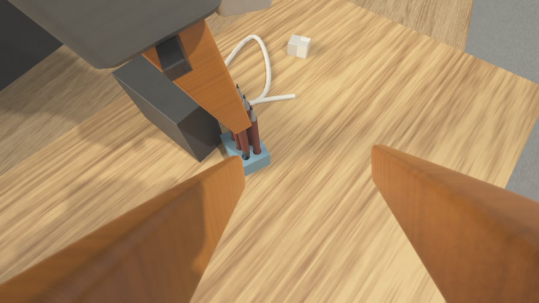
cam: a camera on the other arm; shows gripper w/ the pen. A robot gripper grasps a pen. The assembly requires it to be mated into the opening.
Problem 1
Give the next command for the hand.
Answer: Shift the pen 1.5 mm to the left. Then guide it straight in.

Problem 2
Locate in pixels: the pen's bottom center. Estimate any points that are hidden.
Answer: (246, 153)

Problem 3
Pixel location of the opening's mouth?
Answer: (245, 156)

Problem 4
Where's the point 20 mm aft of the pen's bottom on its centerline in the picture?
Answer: (244, 144)

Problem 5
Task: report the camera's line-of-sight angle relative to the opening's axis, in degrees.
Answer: 28 degrees

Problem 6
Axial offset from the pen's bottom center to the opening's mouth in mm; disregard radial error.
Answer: 5.2 mm

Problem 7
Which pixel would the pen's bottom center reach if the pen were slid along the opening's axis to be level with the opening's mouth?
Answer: (247, 155)

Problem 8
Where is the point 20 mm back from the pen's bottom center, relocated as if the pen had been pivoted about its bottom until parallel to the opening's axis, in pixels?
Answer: (244, 144)
